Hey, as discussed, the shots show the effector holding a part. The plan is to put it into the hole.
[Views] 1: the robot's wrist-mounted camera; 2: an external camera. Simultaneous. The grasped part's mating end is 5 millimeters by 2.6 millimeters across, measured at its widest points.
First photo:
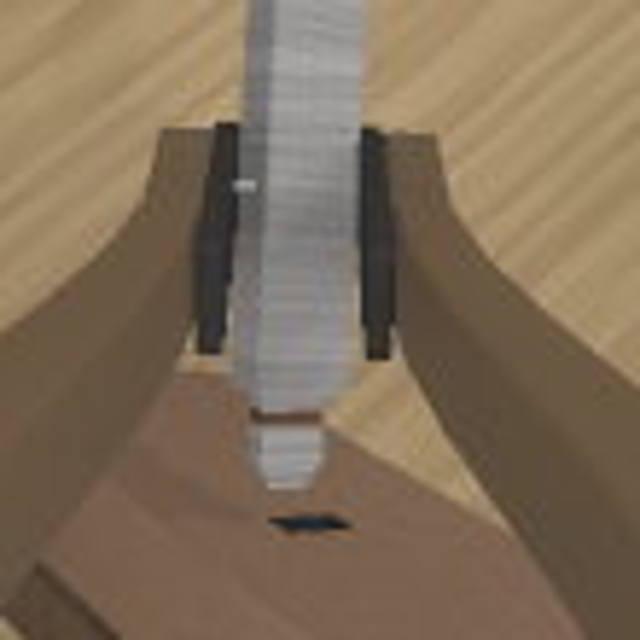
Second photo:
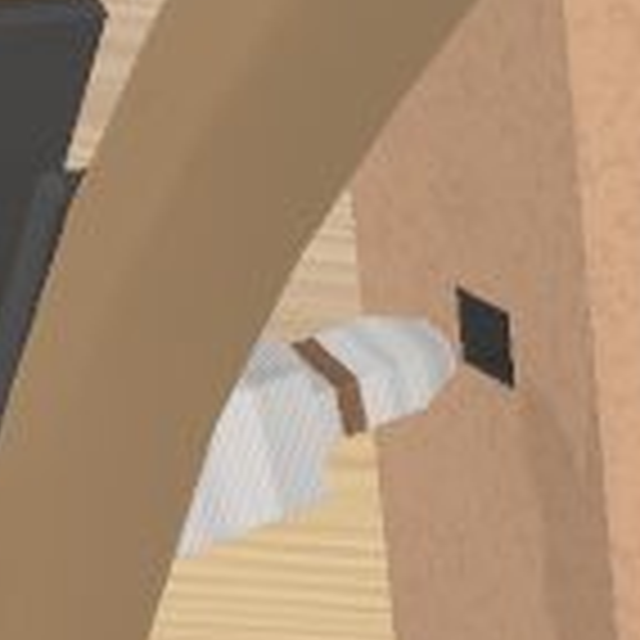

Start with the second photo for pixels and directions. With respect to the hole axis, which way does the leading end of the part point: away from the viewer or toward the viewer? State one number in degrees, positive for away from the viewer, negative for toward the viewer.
-3
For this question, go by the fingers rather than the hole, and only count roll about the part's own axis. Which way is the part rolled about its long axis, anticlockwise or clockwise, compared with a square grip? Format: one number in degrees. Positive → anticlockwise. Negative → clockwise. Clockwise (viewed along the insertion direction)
21
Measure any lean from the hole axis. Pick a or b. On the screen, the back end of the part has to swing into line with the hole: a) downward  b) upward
b
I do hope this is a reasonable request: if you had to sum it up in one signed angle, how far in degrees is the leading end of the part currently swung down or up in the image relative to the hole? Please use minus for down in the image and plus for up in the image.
+9°
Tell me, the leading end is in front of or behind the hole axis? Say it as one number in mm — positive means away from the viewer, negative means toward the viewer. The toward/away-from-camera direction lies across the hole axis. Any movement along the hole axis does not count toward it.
-4
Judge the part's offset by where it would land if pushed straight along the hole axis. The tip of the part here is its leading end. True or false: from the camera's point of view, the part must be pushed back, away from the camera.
True
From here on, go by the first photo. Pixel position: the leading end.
[283, 487]
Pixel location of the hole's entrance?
[310, 523]
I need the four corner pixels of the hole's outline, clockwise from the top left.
[269, 518], [330, 514], [352, 528], [289, 533]
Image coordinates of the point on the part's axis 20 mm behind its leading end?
[295, 230]
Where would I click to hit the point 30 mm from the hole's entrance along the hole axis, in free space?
[361, 154]
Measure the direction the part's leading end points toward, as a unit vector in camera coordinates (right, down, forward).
[-0.05, 0.99, -0.12]
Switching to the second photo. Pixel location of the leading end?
[439, 344]
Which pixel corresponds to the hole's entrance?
[485, 337]
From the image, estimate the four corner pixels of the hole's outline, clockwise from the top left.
[457, 290], [507, 316], [513, 385], [463, 358]
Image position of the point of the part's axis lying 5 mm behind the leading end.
[340, 382]
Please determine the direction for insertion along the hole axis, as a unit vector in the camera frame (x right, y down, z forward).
[0.89, -0.18, 0.42]
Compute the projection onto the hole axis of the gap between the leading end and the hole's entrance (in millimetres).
4
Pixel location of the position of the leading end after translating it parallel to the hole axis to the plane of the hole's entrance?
[515, 329]
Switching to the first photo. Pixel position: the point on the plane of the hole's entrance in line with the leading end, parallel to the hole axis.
[277, 531]
